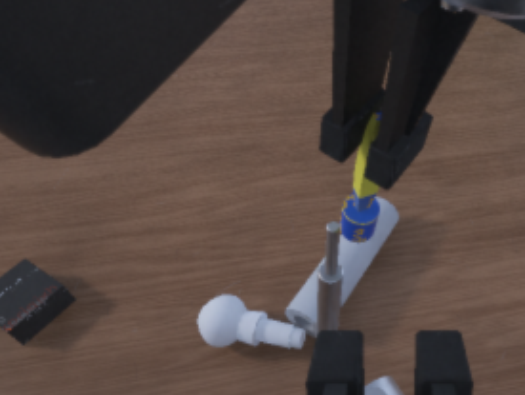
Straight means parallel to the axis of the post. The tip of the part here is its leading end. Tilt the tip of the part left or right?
Right

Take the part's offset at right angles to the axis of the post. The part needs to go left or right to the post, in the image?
Left

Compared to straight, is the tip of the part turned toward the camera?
No

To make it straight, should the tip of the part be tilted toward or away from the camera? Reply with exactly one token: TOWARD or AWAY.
TOWARD
